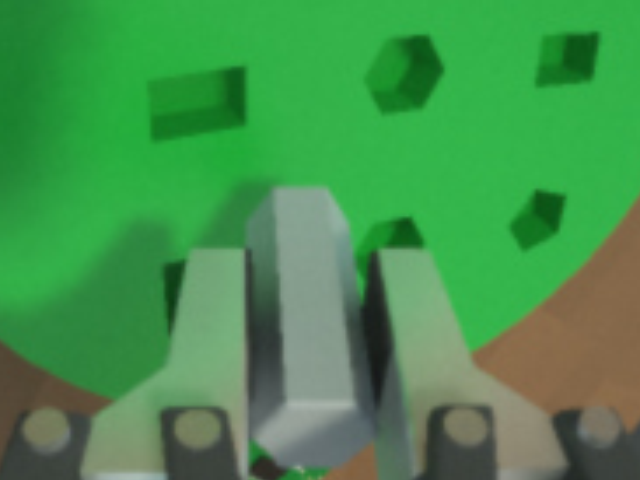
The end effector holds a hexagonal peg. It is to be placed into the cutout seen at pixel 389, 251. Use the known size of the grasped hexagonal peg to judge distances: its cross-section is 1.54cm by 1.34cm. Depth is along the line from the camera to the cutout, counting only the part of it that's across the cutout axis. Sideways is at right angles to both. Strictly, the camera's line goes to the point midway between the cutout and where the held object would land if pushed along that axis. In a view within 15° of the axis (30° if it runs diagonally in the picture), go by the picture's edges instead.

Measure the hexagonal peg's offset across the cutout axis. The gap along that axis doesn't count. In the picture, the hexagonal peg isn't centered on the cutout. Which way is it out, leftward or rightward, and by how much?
Leftward, 8.2 mm
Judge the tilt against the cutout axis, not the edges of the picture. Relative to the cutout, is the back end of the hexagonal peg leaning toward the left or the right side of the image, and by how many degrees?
Toward the left side, 21 degrees
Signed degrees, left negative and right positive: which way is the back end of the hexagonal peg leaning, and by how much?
-21°
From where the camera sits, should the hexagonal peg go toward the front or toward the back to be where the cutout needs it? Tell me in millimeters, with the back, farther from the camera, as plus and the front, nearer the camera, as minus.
+29.5 mm
